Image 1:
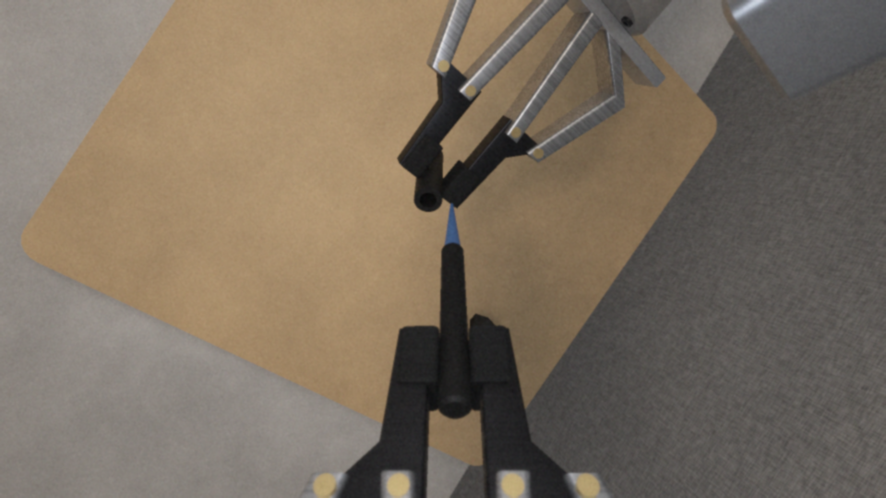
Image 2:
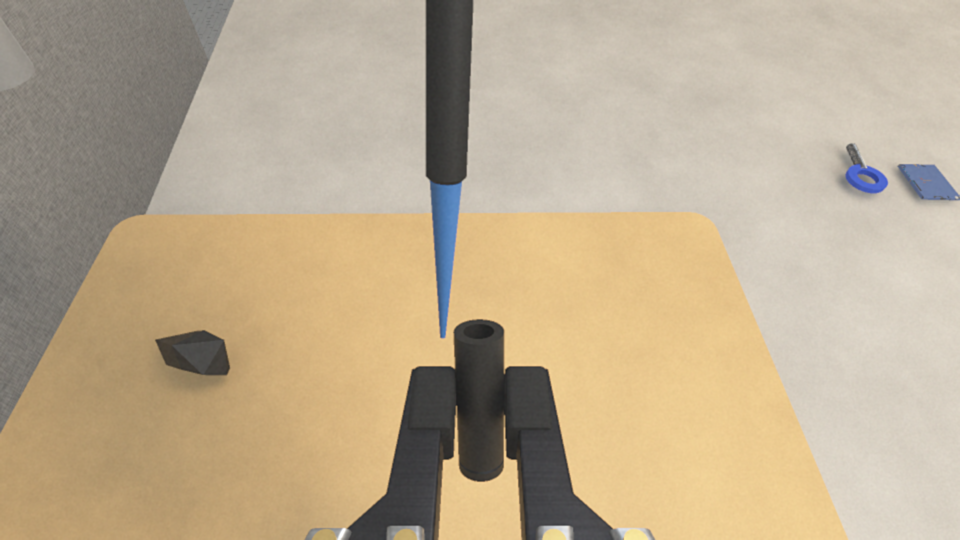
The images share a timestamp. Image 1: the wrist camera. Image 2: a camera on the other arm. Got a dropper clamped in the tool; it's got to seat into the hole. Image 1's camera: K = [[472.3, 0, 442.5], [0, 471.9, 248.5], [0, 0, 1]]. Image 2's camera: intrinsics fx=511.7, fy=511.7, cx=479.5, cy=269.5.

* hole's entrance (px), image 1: (428, 200)
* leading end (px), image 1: (451, 204)
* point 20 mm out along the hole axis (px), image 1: (426, 226)
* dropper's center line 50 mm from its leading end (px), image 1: (452, 270)
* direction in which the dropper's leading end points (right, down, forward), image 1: [0.01, -0.53, 0.85]
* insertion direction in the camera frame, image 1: [0.01, -0.61, 0.79]
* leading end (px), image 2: (442, 337)
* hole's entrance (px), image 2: (478, 331)
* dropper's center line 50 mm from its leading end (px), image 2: (447, 116)
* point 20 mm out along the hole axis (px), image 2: (477, 254)
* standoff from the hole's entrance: 2.0 mm
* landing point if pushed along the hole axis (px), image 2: (443, 344)
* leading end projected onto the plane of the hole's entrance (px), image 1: (451, 202)
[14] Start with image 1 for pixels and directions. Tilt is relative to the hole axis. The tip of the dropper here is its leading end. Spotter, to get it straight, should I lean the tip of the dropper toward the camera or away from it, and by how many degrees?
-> Toward the camera, 6°
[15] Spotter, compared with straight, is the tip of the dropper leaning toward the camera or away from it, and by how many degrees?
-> Away from the camera, 6°
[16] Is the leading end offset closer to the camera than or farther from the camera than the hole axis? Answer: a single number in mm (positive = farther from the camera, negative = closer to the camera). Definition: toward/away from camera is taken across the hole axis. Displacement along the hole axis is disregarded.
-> 0.7
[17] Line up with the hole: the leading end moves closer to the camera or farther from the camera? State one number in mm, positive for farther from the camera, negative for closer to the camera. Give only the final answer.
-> -0.7
